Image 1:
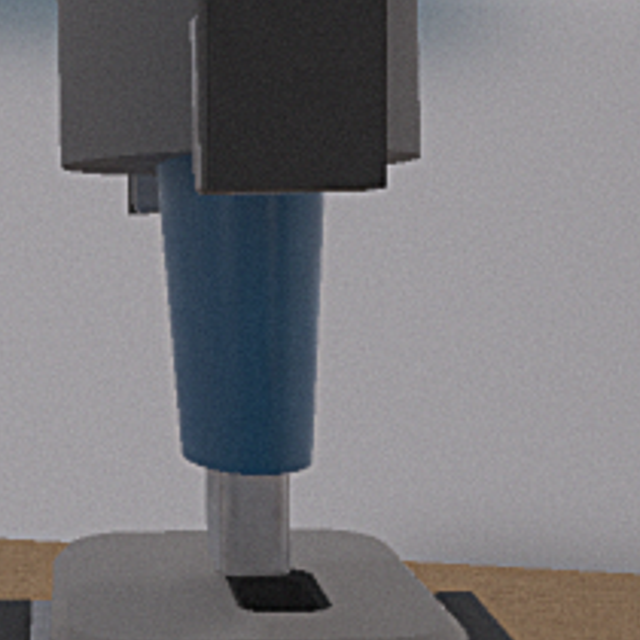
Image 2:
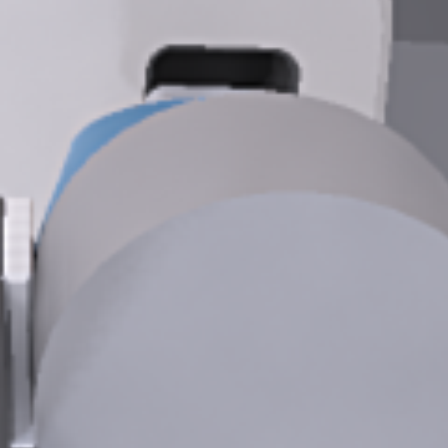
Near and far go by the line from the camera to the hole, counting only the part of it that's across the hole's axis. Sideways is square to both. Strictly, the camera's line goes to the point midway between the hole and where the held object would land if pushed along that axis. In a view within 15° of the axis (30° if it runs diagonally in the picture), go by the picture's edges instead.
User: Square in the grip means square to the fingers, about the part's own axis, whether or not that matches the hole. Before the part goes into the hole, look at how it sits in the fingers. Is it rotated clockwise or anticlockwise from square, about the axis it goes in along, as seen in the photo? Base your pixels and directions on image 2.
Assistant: It's rotated clockwise from square.
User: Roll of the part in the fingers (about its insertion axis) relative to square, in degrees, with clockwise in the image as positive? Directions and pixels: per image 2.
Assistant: 5°
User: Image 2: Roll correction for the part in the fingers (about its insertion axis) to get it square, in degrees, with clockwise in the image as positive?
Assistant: -5°
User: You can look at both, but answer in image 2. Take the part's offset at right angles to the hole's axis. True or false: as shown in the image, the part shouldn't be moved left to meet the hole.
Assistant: True
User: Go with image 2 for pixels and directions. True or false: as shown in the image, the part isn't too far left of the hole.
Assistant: False
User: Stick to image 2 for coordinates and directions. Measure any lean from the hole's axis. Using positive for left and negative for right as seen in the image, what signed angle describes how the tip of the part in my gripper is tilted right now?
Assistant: -3°
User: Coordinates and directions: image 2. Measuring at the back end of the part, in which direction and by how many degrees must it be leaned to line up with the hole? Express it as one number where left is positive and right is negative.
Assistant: -3°
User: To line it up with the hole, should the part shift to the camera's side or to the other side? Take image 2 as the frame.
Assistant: the camera's side
